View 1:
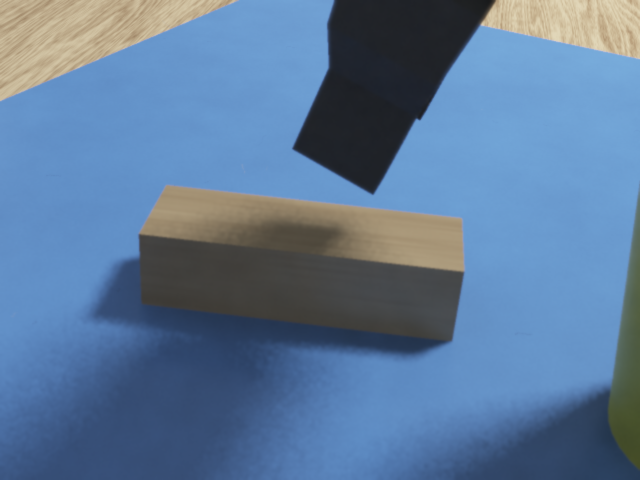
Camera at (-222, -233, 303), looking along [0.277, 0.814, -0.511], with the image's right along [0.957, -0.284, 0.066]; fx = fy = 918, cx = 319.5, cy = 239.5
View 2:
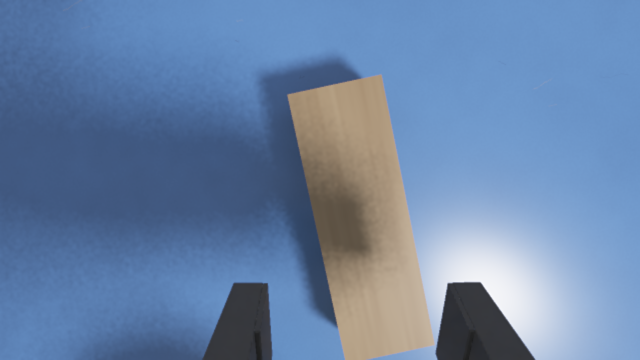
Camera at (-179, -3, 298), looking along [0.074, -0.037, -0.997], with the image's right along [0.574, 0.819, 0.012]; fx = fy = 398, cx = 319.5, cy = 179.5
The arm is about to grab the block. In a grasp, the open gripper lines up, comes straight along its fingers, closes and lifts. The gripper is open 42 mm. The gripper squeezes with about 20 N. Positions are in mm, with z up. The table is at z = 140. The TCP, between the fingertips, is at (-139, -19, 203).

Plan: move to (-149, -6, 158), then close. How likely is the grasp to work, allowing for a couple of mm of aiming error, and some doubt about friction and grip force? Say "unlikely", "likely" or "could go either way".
could go either way

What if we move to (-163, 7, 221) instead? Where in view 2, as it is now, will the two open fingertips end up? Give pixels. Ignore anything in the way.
(294, 186) and (511, 186)

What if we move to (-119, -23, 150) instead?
(309, 307) and (419, 307)

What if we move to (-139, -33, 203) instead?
(224, 351) and (394, 350)

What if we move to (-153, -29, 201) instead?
(204, 294) and (373, 293)
